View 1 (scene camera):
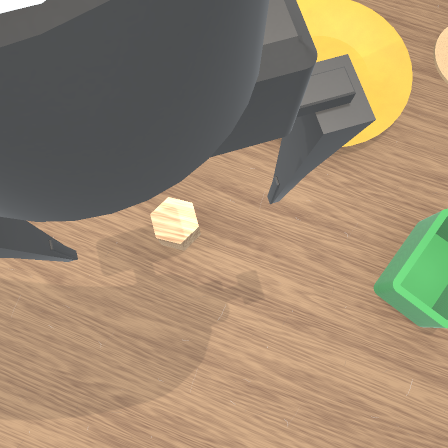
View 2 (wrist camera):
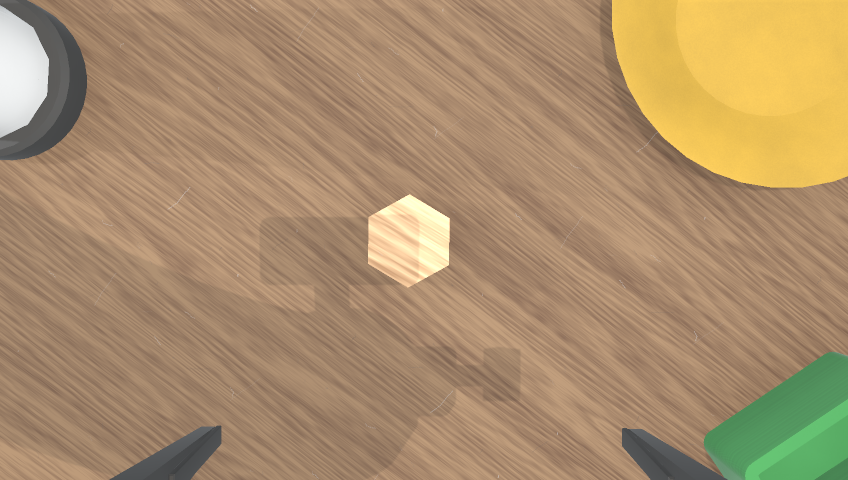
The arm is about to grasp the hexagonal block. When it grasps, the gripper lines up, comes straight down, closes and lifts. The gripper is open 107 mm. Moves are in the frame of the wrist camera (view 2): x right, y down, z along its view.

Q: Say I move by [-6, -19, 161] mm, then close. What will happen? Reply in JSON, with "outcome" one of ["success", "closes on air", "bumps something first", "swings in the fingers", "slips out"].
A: {"outcome": "closes on air"}

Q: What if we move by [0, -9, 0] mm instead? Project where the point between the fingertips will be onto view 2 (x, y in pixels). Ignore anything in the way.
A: [421, 401]

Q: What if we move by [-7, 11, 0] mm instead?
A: [395, 477]

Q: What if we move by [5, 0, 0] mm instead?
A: [439, 435]

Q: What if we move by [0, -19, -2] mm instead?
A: [421, 367]
